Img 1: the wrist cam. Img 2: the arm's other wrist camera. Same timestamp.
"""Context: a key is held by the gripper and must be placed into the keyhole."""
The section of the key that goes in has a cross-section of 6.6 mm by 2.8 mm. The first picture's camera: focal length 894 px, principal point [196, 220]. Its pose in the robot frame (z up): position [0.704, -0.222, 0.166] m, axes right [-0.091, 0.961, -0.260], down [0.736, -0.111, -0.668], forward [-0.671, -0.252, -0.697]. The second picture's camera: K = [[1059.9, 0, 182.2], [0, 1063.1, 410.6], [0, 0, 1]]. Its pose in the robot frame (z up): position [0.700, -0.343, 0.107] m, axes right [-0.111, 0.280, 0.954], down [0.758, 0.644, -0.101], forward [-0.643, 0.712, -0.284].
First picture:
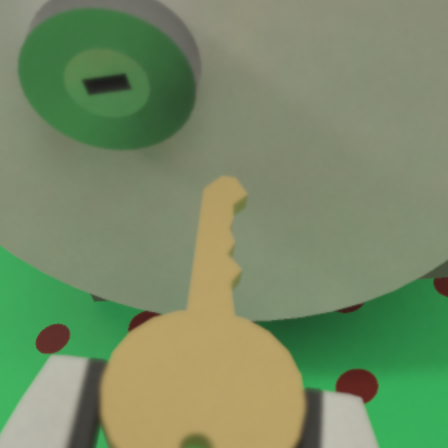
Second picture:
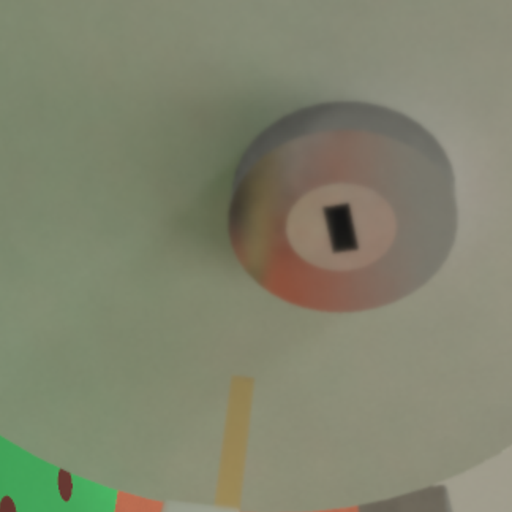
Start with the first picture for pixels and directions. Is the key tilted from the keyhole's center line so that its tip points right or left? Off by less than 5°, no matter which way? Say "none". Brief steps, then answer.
Tip at [227, 183]
30 mm back along its center line: [207, 357]
If it were straight, that would be at [204, 356]
The difference has a component of 3.5 px right
At about 8.06 px/mm, that's 3.5 / 8.06 = 0.4 mm
Its tail end leans asin(0.4 / 30) = 1° that way, so its tip points left
Answer: none

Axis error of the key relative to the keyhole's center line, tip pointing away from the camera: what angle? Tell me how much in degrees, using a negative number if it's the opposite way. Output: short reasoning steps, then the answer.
If it were straight, the key would be seen about 46° from end-on
It's seen about 46° from end-on
Its tail end leans 46 - 46 = 0°
Answer: 0

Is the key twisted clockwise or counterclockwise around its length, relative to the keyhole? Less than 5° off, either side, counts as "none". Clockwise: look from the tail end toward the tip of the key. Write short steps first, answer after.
Across its tip, its midline runs from [220, 182] to [234, 184]
Matched to the keyhole, that would run from [221, 184] to [234, 182]
So it's rolled about 19° clockwise
Answer: clockwise

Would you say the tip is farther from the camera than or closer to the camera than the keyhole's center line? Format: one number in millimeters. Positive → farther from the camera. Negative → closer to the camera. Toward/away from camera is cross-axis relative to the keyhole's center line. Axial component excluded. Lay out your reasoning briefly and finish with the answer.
The first picture: tip at [227, 183], keyhole at [106, 84]
The second picture: tip at [242, 381], keyhole at [340, 228]
Let g be the gap along the axis, d the offset away from the first picture's camera, and s the offset to the right in the first picture
s ≈ 20.1 mm
In the first picture it looks 8.5 mm out along the axis: 0.66 g + 0.75 d - 0.09 s = 8.5
In the second picture it looks -11.5 mm across the axis (right is positive): -0.97 d - 0.24 s = -11.5
Solving: g = 7.8 mm, d = 6.9 mm
Answer: 6.9
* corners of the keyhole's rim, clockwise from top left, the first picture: [81, 79], [125, 72], [132, 89], [88, 95]
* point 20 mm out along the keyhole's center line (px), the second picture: [337, 350]
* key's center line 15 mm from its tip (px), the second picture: [230, 477]
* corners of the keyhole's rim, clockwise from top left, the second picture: [322, 206], [349, 202], [359, 249], [332, 253]
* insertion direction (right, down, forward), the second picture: [0.12, -0.74, 0.66]
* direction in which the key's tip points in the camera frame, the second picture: [0.13, -0.75, 0.65]
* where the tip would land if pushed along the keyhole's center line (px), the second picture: [247, 338]
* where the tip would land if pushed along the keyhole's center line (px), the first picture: [232, 146]
